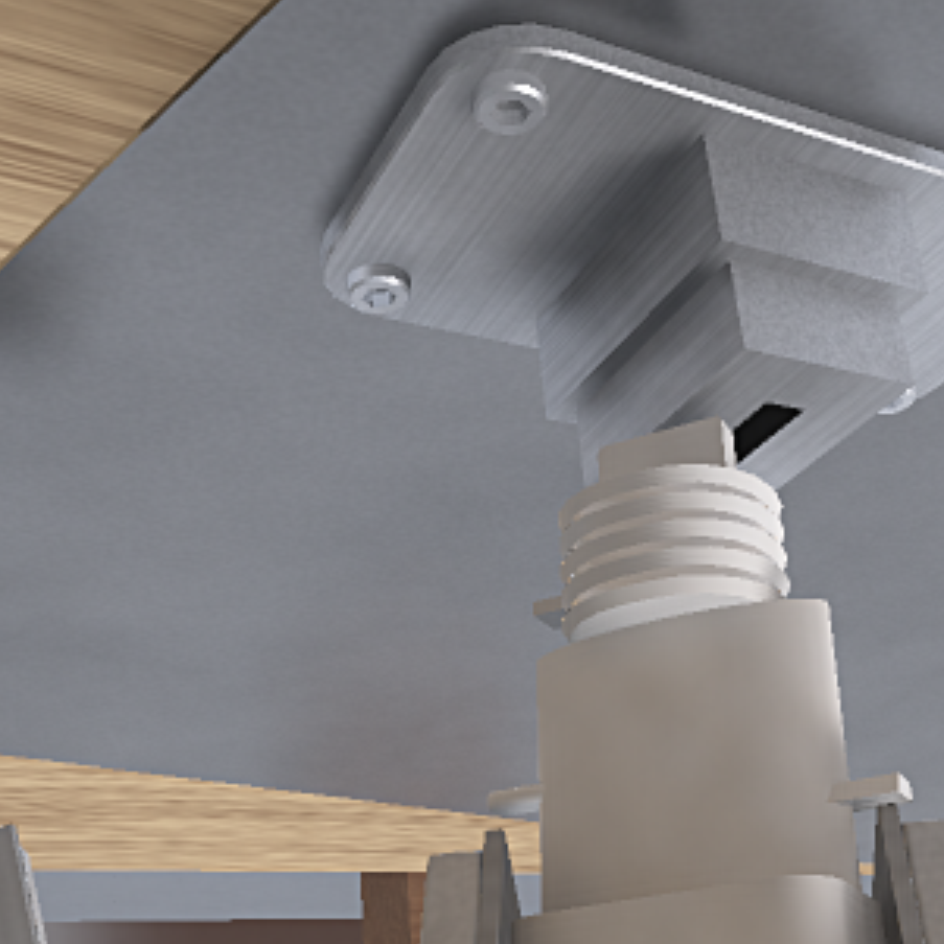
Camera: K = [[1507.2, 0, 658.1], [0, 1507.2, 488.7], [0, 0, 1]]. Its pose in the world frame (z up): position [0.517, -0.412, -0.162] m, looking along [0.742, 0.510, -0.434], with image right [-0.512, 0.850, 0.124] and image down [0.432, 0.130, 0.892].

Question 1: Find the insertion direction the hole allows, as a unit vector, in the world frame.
[0.00, 0.00, -1.00]
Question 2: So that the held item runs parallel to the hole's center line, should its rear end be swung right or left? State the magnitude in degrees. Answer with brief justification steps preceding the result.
Tip at x=664, y=437
30 mm back along its center line: x=689, y=798
If it were straight, that would be at x=716, y=798
The difference has a component of 26.4 px left
At about 13.76 px/mm, that's 26.4 / 13.76 = 1.9 mm
Its rear end leans asin(1.9 / 30) = 4° that way, so its tip points right
So: 4 degrees right
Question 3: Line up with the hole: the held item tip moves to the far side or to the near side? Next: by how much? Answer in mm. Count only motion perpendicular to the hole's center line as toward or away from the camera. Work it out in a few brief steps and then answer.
Tip at x=664, y=437, hole at x=743, y=440
Gap along the axis ≈ 1.1 mm
Pushed straight in, it lands at x=662, y=426
Its miss has a component of 27.2 px to the near side
Scale that way ≈ 5.56 px/mm
Offset = 27.2 / 5.56 = 4.9 mm
So: 4.9 mm to the far side
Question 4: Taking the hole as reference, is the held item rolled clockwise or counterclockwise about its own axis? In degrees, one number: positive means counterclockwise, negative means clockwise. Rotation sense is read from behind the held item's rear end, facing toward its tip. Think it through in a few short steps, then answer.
Across its tip, its midline runs from x=607, y=453 to x=723, y=421
Matched to the hole, that would run from x=632, y=465 to x=698, y=408
So it's rolled about 35° clockwise
So: -35
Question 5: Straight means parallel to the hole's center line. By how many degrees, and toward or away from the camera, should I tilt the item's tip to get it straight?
2 degrees, toward the camera.
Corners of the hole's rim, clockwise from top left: x=685, y=470, x=765, y=402, x=805, y=409, x=722, y=476
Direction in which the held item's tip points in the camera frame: [-0.06, -0.89, 0.46]
